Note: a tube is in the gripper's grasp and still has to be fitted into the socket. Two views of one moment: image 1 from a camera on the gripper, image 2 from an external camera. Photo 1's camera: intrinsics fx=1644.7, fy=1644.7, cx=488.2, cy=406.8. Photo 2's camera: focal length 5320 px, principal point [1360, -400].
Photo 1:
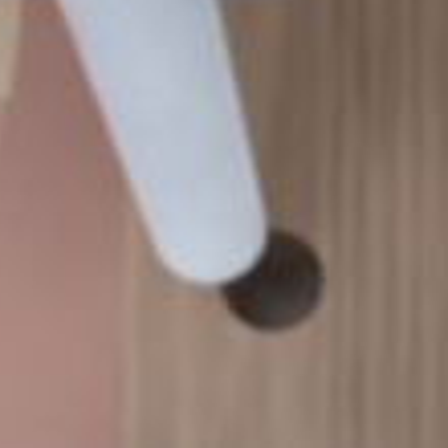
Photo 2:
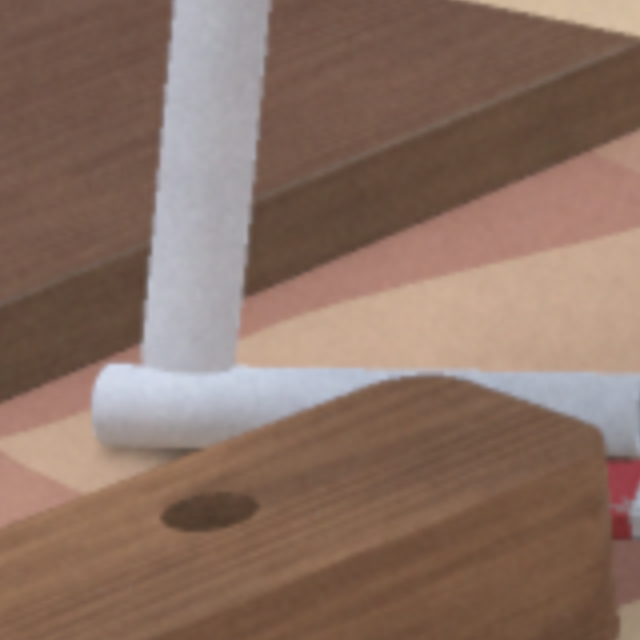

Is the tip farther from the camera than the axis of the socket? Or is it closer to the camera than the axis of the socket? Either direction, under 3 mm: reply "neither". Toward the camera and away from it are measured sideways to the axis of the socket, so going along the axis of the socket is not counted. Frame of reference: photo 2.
Farther
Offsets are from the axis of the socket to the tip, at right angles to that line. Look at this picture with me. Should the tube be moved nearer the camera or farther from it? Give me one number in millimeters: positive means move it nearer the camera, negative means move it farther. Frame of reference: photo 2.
+4 mm
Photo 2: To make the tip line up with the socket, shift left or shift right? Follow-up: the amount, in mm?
1 mm right
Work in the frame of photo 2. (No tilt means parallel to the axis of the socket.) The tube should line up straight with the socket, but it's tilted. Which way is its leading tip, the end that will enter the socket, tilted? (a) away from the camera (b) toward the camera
b
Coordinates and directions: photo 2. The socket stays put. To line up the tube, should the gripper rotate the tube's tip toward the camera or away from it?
Rotate the tip 5° away from the camera.
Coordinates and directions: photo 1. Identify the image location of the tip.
[209, 230]
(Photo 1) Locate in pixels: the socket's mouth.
[272, 280]
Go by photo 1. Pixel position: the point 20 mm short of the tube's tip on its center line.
[181, 137]
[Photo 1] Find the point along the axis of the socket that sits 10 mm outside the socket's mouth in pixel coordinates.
[259, 262]
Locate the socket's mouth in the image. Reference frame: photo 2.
[210, 512]
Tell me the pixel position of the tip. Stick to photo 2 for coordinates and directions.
[188, 361]
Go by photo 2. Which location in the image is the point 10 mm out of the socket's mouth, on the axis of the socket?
[202, 432]
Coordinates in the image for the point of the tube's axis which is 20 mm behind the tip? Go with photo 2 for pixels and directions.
[204, 195]
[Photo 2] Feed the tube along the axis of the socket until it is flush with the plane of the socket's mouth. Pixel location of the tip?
[202, 499]
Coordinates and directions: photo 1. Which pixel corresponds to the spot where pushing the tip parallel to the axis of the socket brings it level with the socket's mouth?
[236, 264]
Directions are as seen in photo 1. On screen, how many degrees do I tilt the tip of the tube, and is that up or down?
11°, up
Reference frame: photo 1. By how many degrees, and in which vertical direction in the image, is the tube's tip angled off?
11° down
